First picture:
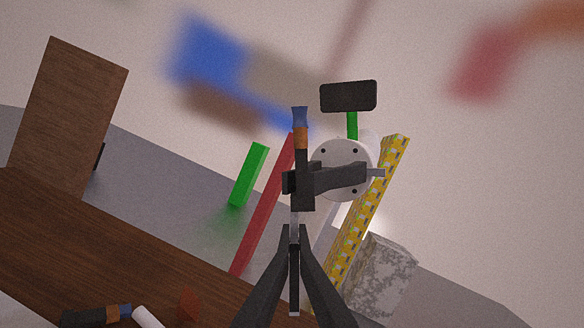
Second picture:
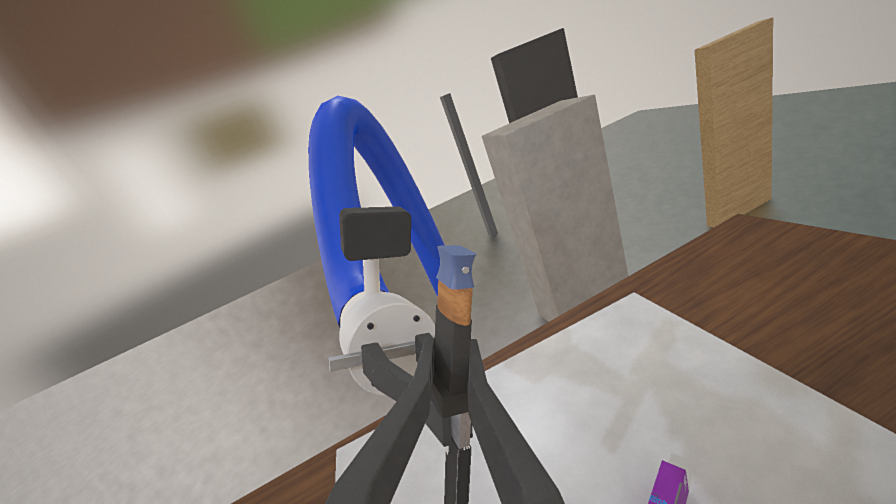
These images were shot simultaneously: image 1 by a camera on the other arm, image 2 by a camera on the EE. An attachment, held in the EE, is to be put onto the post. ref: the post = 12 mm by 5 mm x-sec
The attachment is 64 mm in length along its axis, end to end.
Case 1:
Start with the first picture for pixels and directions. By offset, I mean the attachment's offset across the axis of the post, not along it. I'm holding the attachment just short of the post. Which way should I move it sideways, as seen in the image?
Left.
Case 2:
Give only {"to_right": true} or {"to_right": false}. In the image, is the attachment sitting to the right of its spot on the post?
{"to_right": true}
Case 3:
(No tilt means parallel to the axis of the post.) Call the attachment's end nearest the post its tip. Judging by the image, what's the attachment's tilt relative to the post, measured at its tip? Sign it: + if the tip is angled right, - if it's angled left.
2°
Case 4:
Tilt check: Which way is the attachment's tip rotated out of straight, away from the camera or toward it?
The tip is rotated 2° away from the camera.
